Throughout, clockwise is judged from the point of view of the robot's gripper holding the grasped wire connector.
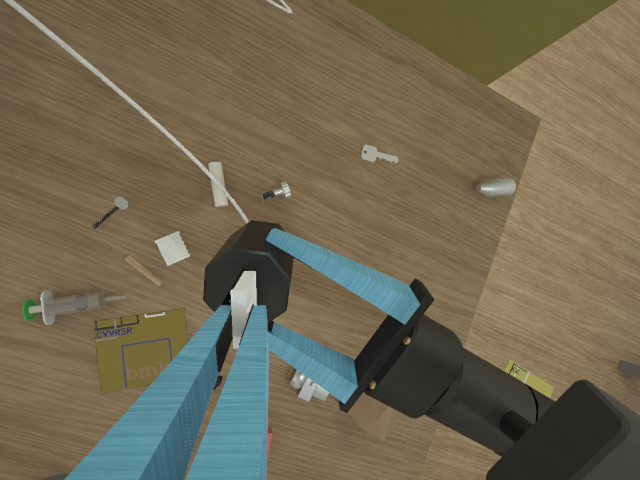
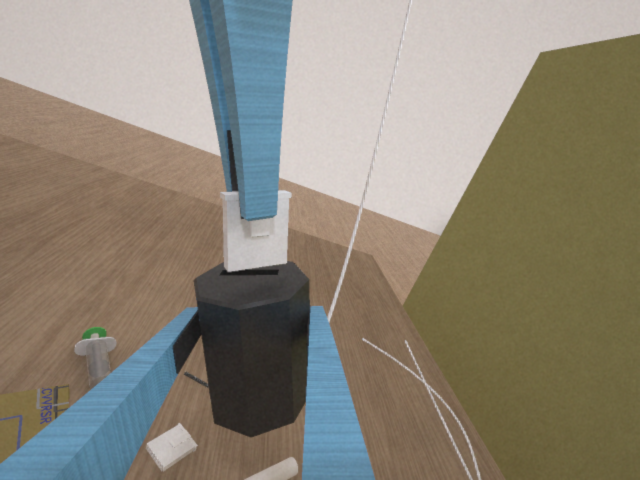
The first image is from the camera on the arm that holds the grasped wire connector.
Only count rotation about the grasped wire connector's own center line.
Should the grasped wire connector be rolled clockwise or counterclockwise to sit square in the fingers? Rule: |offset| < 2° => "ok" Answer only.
ok
